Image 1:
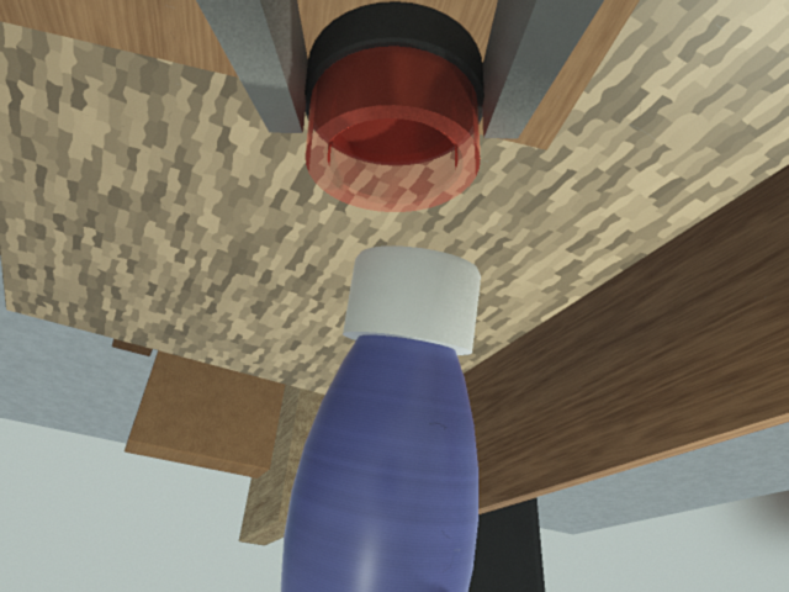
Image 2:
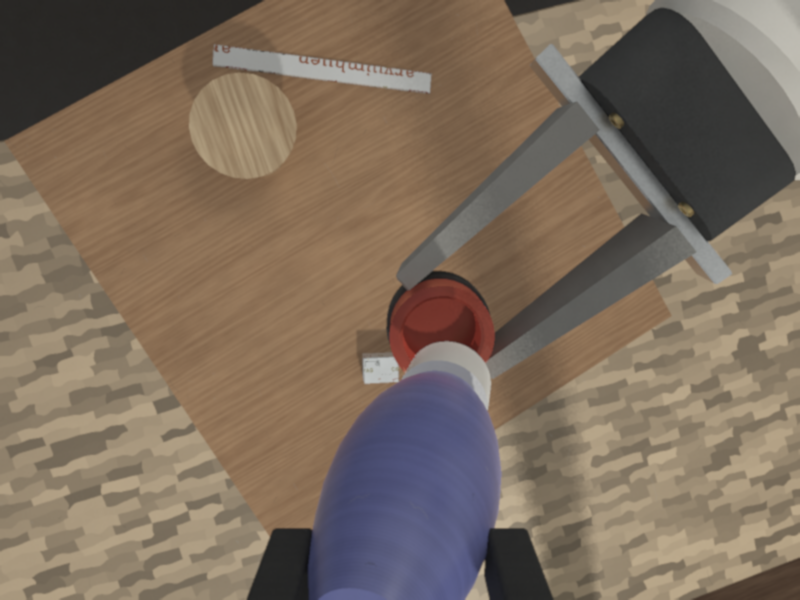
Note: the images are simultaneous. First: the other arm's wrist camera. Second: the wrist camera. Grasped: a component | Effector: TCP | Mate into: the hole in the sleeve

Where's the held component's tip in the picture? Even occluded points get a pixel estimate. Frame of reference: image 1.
x=418, y=264

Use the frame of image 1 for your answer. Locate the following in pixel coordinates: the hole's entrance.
x=392, y=166

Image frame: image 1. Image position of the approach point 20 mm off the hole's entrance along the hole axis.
x=390, y=254

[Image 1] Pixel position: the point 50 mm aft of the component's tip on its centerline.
x=380, y=534

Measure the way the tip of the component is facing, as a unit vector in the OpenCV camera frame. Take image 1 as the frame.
[0.15, -0.97, 0.20]

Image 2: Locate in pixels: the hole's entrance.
x=442, y=337

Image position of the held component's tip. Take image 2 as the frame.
x=449, y=379

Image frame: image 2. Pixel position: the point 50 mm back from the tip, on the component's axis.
x=415, y=481

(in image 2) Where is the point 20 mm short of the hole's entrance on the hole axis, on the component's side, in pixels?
x=447, y=357

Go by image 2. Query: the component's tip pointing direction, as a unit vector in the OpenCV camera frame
[0.23, -0.25, 0.94]

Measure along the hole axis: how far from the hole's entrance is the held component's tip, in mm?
19.8 mm

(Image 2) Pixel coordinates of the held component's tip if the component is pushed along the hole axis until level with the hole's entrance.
x=443, y=357

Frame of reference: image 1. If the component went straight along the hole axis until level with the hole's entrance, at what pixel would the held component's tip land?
x=418, y=179

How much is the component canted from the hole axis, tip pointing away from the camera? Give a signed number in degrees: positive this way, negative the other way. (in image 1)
-12

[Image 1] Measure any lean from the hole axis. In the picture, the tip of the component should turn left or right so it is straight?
left

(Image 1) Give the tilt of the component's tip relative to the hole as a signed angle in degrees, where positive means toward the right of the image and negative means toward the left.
+7°

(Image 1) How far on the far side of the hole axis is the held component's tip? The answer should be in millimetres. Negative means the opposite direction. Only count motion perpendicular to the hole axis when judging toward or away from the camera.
4.5

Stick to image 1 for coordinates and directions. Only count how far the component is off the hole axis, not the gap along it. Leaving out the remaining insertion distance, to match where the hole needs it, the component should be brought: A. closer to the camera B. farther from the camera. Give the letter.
A
